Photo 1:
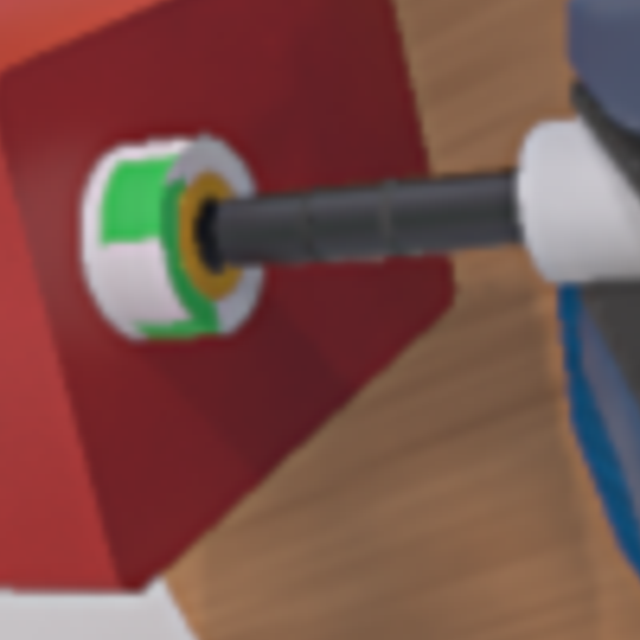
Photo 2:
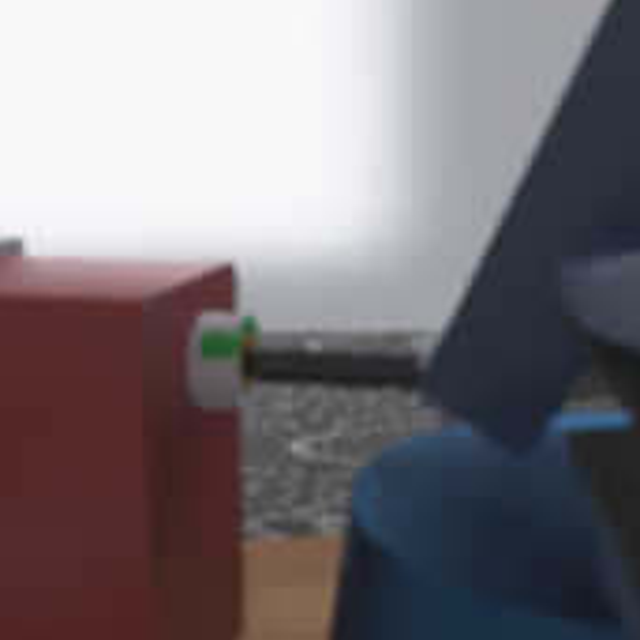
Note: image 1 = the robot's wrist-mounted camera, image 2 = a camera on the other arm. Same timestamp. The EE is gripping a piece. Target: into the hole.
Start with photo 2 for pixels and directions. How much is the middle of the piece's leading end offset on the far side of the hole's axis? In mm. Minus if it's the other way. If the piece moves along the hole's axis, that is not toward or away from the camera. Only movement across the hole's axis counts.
0.1
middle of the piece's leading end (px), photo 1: [225, 233]
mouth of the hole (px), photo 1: [213, 235]
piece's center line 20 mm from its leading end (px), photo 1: [435, 213]
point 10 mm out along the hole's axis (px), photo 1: [314, 225]
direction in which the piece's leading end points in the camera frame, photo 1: [-0.84, 0.10, 0.53]
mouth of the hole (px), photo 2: [247, 362]
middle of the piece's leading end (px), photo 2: [254, 364]
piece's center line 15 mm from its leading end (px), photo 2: [337, 368]
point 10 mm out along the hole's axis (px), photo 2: [303, 365]
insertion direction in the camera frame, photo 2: [-0.98, -0.05, 0.21]
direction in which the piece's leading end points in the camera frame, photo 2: [-0.98, -0.05, 0.21]
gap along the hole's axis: 1.1 mm
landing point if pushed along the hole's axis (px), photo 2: [248, 364]
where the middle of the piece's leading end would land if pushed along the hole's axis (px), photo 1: [215, 234]
